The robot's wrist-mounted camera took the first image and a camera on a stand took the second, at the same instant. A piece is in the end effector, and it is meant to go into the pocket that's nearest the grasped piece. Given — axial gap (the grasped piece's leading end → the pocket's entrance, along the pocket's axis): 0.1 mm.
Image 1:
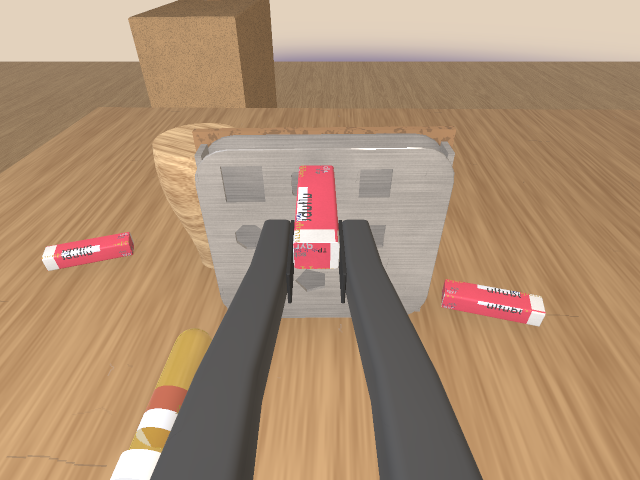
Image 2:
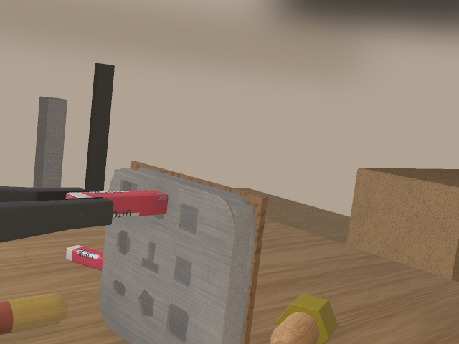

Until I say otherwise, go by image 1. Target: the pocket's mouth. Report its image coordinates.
(309, 184)

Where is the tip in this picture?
(316, 177)

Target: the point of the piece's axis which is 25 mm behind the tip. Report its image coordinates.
(316, 206)

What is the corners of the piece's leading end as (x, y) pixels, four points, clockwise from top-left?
(298, 165), (334, 165), (333, 188), (299, 188)

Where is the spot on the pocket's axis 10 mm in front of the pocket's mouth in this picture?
(309, 195)

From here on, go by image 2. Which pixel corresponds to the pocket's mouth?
(155, 206)

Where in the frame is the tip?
(159, 201)

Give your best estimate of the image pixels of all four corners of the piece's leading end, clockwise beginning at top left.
(152, 189), (168, 194), (166, 214), (150, 208)

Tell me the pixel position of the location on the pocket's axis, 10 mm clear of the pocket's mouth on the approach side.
(142, 207)

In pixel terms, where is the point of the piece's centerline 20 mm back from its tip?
(131, 203)

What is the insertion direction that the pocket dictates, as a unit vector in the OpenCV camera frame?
[0.72, 0.00, 0.70]

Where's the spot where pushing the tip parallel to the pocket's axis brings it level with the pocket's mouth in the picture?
(159, 201)

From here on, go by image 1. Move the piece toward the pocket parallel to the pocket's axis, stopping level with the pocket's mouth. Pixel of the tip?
(316, 176)

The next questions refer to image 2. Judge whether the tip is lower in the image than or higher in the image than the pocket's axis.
Higher

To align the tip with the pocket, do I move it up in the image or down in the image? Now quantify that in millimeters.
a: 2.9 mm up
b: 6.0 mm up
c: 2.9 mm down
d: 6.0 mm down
c

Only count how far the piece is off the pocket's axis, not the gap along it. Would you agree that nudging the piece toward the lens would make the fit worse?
Yes

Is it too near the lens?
Yes

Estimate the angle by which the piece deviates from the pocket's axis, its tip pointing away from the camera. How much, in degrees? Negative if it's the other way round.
0

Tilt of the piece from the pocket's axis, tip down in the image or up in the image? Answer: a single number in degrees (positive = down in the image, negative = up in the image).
0
